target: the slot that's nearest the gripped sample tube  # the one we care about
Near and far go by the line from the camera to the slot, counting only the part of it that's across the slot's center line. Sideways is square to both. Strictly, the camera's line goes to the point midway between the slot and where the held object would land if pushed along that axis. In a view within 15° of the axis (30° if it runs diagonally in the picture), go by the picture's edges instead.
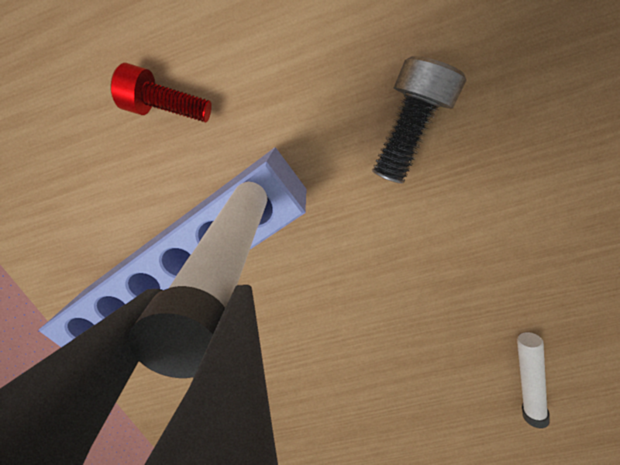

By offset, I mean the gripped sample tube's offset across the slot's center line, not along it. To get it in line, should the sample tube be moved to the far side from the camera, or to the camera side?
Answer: To the far side from the camera, 5.8 mm.
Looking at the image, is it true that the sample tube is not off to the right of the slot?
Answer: Yes
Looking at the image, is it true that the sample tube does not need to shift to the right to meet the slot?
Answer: No
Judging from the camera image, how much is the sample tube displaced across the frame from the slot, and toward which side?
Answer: 4.4 mm toward the left
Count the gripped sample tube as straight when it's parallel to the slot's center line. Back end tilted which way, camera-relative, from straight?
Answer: Away from the camera.
